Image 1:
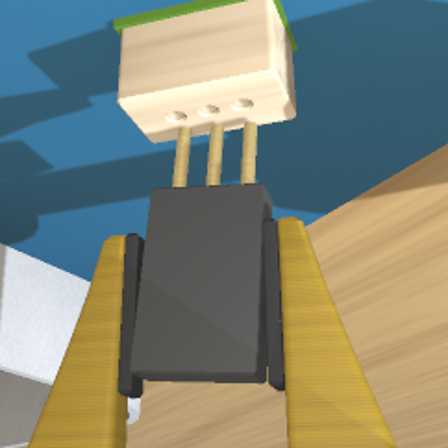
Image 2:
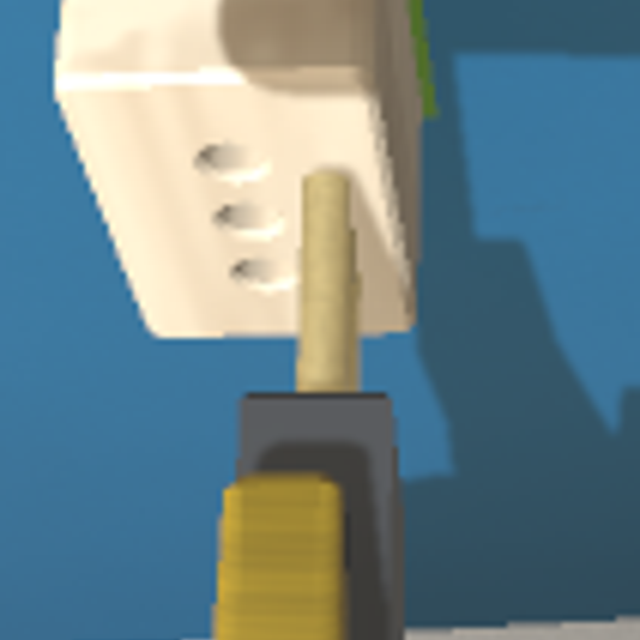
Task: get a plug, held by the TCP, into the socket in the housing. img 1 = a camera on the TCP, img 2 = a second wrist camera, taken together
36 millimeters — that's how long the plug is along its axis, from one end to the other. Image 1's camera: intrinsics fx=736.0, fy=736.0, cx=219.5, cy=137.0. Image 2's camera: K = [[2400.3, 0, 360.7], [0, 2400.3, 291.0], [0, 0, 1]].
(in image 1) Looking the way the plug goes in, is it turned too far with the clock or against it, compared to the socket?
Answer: With it
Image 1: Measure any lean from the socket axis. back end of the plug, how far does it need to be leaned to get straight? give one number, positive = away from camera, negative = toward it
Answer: -1.9°
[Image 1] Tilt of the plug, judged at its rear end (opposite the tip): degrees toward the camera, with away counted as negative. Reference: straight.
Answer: -1.9°
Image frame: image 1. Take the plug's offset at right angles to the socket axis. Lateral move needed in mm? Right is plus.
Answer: -1.3 mm
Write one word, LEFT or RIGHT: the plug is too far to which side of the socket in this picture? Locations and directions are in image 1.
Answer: RIGHT
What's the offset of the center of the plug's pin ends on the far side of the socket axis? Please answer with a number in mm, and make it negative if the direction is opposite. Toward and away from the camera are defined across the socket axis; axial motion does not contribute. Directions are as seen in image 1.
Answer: 3.6
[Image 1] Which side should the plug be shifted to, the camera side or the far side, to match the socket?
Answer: The camera side, 3.6 mm.
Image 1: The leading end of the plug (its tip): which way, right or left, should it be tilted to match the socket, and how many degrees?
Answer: Left, 4.3°
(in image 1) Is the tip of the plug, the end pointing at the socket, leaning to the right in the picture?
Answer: Yes
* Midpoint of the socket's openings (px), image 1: [208, 111]
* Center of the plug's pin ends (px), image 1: [217, 127]
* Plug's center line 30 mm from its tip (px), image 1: [201, 330]
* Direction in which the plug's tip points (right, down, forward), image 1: [0.07, -0.88, 0.46]
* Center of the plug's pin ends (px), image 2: [332, 231]
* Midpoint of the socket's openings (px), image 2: [249, 221]
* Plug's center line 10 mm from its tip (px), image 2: [328, 442]
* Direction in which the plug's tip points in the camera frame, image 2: [0.01, -0.92, 0.39]
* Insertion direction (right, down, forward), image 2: [0.03, -0.88, 0.47]
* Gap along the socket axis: 0.6 mm
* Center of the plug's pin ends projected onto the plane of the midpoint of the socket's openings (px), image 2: [333, 218]
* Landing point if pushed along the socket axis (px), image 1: [217, 123]
